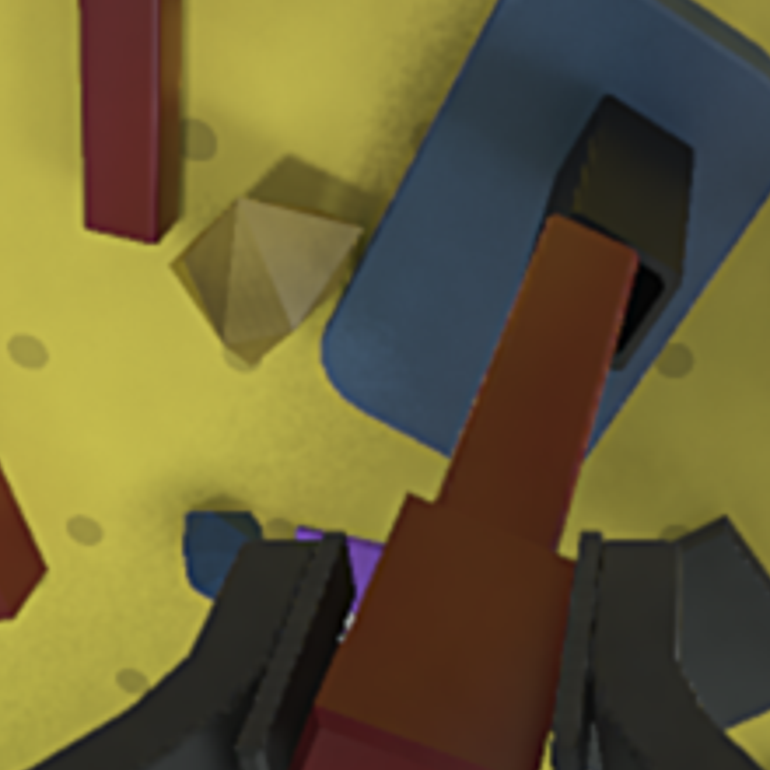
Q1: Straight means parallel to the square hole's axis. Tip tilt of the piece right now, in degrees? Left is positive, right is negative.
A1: -2.5°
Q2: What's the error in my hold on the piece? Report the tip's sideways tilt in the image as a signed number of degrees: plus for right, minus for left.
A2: 2.5°
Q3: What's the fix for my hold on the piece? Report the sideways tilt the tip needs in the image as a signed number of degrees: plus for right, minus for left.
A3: -2.5°
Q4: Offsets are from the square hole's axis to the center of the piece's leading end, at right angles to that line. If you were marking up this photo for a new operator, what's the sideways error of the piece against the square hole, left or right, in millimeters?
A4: Left, 2.9 mm
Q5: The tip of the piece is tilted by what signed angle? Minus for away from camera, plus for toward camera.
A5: +2.8°
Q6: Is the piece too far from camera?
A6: No
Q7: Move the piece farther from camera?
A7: Yes
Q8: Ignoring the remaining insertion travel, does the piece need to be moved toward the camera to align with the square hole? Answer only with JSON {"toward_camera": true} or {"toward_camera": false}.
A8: {"toward_camera": false}
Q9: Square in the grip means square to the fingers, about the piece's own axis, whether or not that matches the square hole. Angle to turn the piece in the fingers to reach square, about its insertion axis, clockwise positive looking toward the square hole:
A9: -25.0°
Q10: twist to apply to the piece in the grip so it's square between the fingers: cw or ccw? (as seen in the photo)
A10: ccw
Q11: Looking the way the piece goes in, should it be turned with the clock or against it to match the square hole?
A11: With it
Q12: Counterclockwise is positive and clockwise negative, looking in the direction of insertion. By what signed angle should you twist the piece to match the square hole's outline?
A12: -7.9°
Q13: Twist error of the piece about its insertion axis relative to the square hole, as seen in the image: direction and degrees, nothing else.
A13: counterclockwise 7.9°
